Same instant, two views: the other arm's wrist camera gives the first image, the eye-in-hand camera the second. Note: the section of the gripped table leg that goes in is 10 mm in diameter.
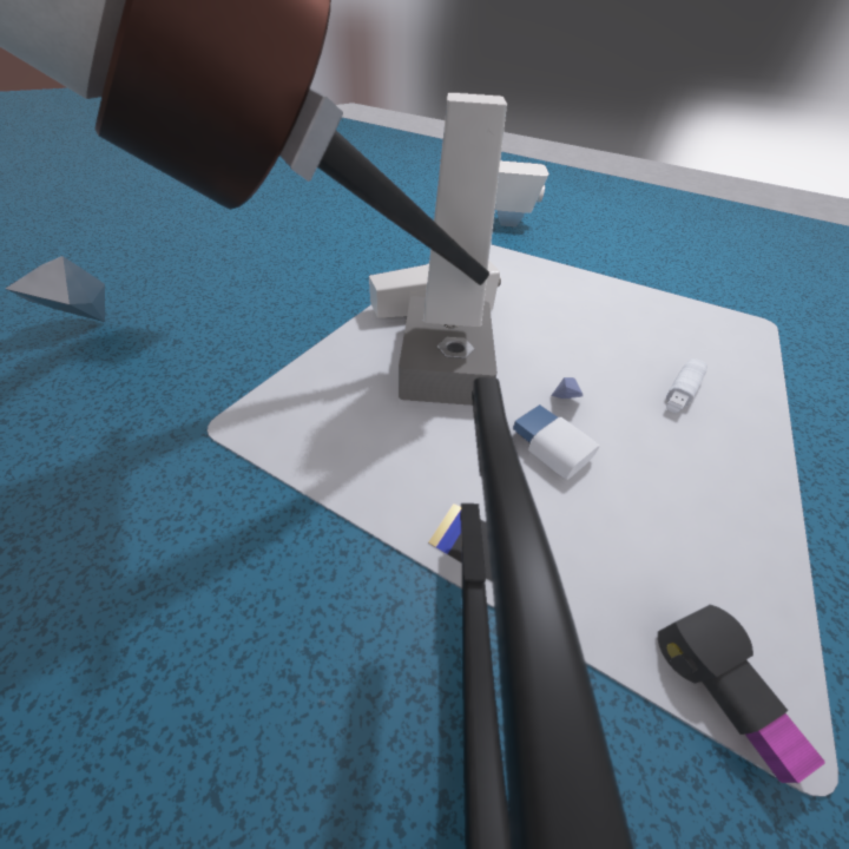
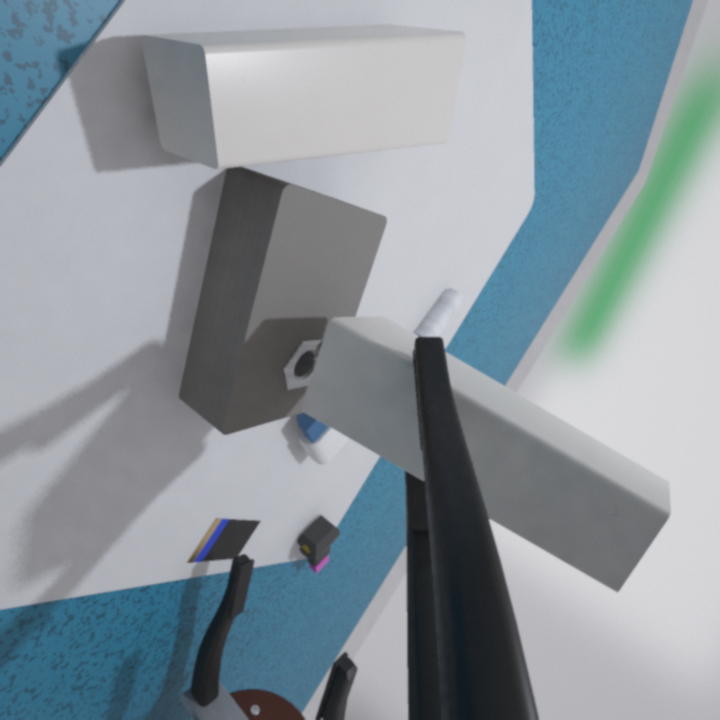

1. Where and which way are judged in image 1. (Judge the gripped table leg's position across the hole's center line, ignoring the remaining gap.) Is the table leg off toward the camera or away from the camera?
away from the camera

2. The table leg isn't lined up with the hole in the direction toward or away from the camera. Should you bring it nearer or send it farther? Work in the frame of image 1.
Nearer

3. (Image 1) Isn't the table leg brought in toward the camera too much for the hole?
No

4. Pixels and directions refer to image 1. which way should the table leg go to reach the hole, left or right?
right

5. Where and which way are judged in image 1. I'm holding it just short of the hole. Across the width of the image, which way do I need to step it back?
To the right.
